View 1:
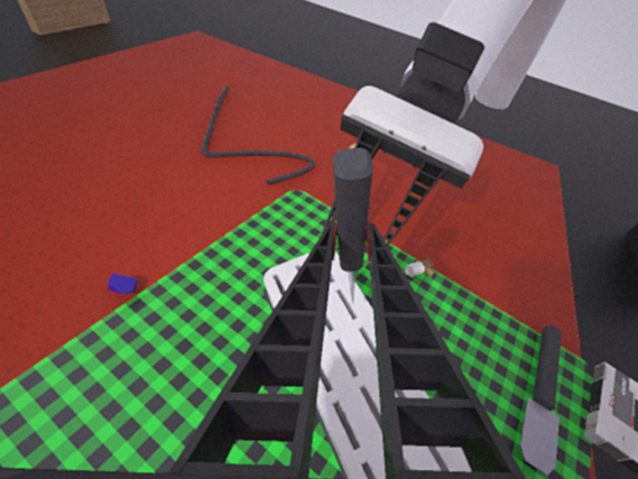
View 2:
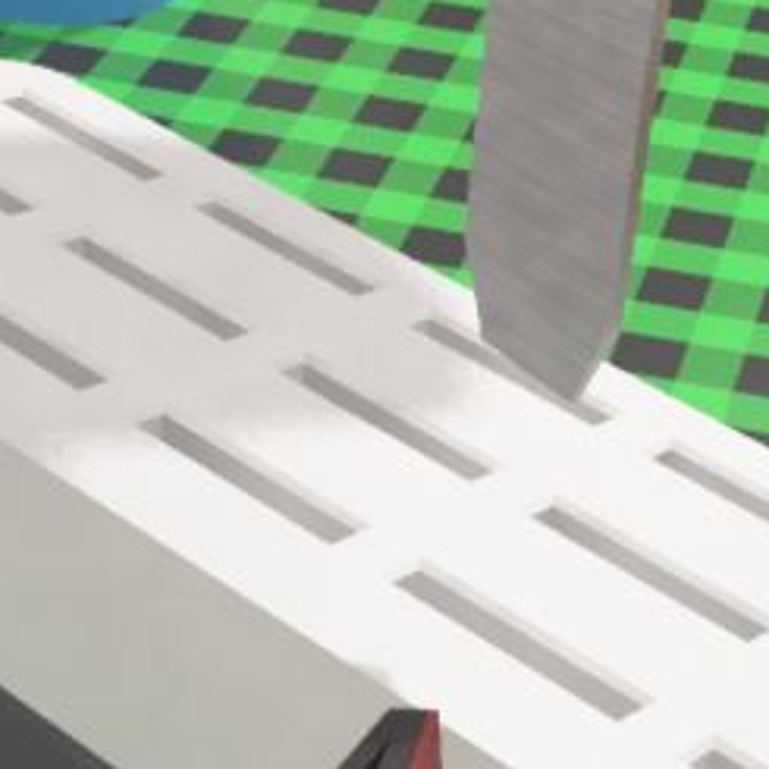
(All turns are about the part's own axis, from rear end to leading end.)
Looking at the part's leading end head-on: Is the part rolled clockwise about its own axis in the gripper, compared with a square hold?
yes
